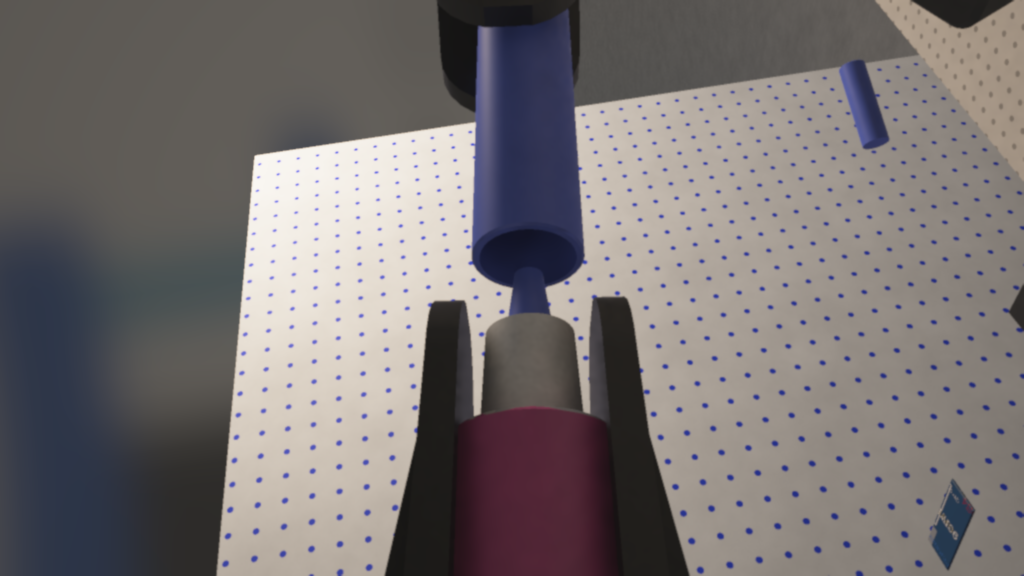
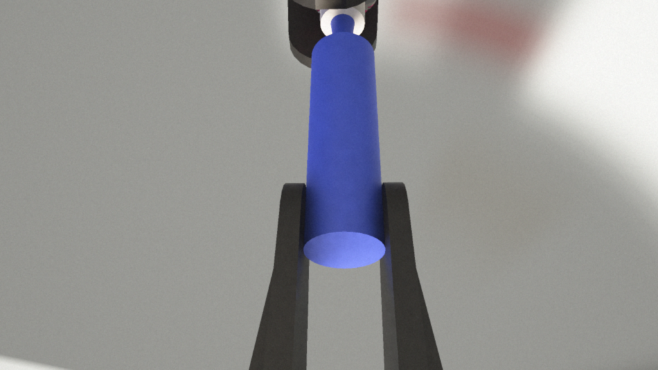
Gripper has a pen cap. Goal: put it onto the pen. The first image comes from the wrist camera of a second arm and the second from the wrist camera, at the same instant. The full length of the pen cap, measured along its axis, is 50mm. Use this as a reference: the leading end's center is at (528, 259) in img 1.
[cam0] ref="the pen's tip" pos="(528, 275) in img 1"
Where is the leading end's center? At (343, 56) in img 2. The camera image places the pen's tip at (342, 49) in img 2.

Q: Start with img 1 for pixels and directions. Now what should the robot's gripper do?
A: It's lined up and straight, so slide it straight on.
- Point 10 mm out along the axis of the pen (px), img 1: (527, 213)
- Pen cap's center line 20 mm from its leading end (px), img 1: (525, 144)
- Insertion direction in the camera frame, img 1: [0.01, 0.83, -0.55]
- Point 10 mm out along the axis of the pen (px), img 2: (343, 79)
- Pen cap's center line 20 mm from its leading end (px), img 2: (343, 122)
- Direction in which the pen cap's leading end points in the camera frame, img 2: [0.01, -0.83, 0.56]
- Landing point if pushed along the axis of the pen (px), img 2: (342, 49)
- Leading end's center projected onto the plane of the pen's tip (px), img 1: (528, 275)
